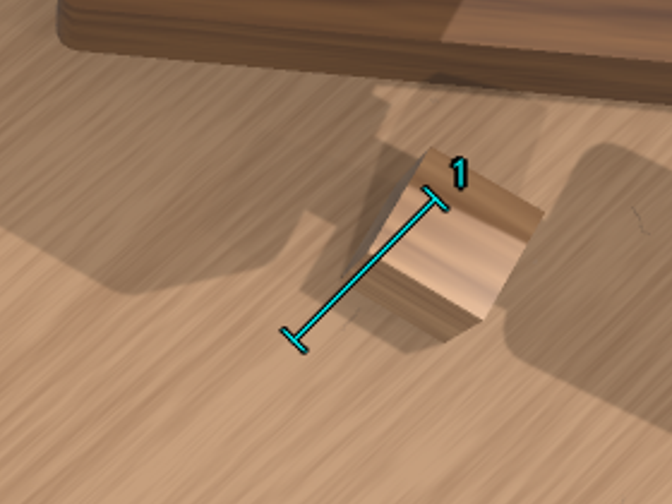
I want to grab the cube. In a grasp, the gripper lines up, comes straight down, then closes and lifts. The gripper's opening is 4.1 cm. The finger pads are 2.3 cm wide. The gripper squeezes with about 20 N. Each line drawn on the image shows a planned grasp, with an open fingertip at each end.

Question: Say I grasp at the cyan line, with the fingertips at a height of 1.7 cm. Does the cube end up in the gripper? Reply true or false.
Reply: false
